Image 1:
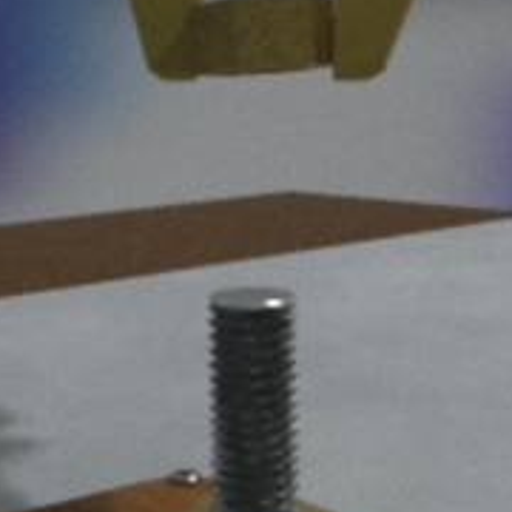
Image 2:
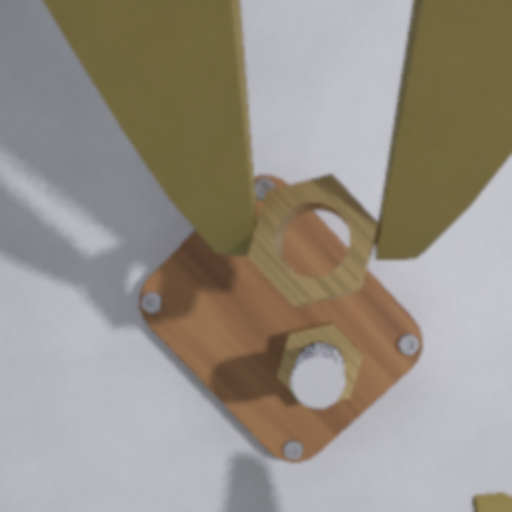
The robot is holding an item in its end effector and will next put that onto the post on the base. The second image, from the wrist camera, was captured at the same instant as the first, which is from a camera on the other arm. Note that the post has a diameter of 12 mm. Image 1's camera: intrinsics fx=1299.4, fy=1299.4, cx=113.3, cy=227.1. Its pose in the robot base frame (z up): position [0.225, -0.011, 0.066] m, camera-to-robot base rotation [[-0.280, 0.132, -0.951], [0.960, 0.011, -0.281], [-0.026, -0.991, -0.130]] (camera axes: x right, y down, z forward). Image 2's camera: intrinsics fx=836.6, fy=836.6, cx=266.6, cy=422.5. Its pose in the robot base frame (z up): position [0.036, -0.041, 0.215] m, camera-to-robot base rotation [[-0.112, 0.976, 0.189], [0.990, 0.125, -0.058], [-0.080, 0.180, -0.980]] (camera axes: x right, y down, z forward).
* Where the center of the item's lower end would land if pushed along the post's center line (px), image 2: [320, 249]
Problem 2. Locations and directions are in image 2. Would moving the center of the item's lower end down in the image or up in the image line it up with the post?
Down
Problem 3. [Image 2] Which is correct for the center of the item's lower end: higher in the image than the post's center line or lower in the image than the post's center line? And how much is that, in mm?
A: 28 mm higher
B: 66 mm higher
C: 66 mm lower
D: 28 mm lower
A
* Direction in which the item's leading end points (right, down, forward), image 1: [0.07, 1.00, 0.06]
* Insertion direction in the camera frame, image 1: [0.03, 0.99, 0.13]
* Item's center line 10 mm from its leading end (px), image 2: [312, 240]
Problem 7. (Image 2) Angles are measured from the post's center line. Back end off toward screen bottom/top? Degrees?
Toward screen top, 4°
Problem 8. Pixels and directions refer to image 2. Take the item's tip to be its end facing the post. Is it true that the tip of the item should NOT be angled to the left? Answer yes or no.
no
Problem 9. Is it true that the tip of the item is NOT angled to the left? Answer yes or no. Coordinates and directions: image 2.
yes
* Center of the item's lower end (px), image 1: [264, 71]
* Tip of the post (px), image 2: [317, 382]
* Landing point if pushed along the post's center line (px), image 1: [266, 260]
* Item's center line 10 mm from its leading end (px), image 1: [260, 3]
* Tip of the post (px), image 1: [252, 294]
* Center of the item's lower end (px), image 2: [317, 245]
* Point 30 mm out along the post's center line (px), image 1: [249, 63]
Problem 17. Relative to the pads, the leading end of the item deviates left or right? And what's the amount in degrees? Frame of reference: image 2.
5° right
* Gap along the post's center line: 29 mm
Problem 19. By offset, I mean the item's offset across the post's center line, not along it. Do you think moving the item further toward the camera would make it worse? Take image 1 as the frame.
No
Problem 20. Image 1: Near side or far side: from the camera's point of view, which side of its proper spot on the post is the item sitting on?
Far side
